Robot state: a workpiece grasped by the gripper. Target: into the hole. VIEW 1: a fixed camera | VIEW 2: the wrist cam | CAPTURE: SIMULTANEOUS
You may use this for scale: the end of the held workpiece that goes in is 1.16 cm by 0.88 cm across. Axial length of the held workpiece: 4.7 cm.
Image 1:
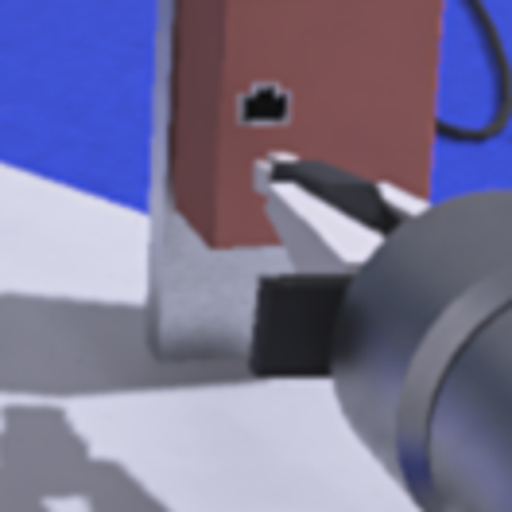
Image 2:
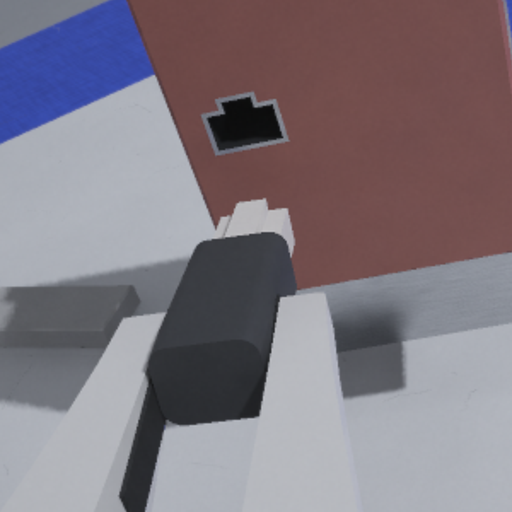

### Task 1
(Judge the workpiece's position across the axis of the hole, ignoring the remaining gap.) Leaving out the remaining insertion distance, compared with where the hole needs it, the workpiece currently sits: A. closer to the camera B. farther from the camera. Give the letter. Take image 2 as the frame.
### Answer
B

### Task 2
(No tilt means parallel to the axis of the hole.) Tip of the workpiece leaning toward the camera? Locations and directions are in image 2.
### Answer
No

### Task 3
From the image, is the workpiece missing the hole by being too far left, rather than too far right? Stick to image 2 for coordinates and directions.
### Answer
No

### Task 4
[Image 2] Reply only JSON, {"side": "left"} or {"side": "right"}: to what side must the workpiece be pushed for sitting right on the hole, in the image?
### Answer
{"side": "left"}

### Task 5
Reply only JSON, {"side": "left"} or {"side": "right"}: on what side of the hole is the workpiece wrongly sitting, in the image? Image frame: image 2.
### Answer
{"side": "right"}

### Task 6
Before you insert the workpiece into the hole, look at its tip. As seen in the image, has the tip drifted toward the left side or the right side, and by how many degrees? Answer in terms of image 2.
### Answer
The right side, 4 degrees

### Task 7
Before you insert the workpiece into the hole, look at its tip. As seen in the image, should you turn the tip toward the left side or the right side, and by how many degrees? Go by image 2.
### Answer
The left side, 4 degrees

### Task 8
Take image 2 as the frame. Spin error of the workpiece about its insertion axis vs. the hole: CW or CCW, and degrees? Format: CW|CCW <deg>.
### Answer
CW 3

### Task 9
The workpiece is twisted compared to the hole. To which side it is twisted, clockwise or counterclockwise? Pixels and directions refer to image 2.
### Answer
Clockwise
